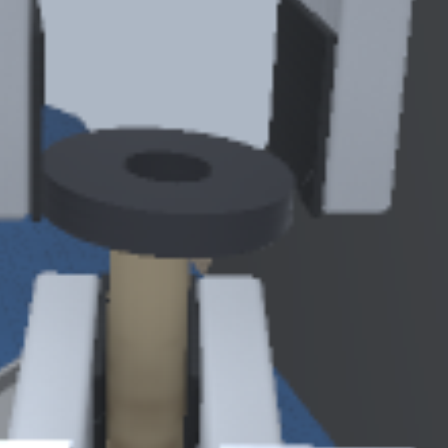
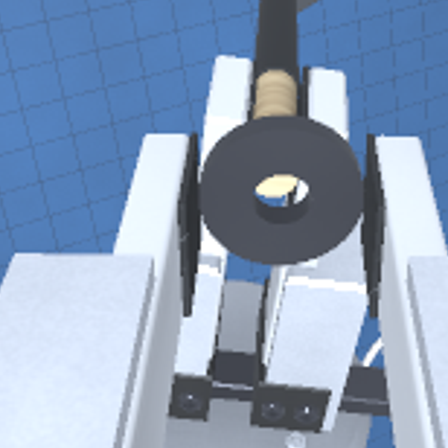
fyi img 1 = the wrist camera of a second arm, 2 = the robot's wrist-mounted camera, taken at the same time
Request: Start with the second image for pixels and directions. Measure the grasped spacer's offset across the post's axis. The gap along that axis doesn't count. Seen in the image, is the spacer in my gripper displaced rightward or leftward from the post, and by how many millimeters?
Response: Rightward, 1.5 mm
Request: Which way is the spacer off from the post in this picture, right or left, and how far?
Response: Right, 1.5 mm
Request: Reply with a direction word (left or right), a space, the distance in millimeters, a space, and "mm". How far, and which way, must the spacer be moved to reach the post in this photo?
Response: left 1.5 mm
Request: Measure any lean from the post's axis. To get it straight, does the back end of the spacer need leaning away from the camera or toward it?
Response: Toward the camera
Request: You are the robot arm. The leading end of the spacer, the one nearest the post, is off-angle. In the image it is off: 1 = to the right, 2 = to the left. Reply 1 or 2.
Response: 2
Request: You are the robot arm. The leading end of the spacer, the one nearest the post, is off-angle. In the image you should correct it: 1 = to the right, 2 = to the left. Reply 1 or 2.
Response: 1
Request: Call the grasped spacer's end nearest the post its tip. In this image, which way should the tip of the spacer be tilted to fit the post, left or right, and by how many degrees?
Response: Right, 3 degrees
